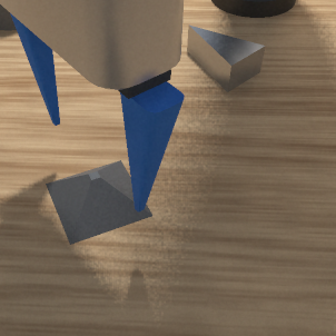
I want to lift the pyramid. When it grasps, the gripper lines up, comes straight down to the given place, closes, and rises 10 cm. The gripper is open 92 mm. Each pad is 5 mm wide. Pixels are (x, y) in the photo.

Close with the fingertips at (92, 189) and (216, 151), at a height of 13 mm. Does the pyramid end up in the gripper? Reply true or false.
false
